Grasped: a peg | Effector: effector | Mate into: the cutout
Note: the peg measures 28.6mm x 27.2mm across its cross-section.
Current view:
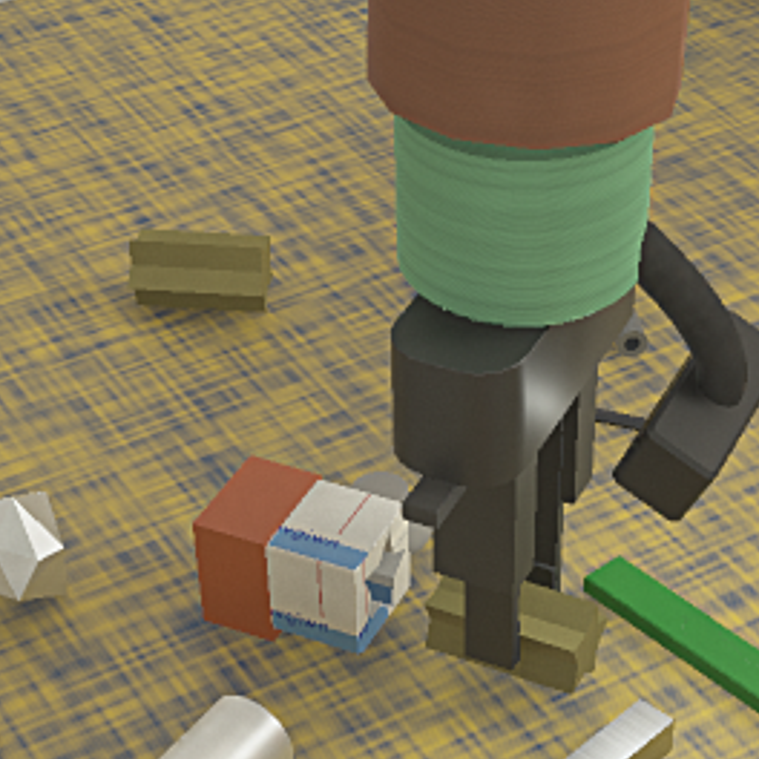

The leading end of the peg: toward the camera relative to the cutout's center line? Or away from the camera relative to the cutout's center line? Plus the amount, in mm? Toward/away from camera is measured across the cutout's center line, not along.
Hard to tell from this view: probably between 3.0 mm toward and 8.0 mm away. A closer look or another angle would help.
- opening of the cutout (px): (383, 579)
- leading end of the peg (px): (442, 601)
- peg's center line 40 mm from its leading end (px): (561, 639)
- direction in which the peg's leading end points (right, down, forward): [-0.90, -0.29, 0.32]
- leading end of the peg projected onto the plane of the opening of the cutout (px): (382, 583)
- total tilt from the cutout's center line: 1°
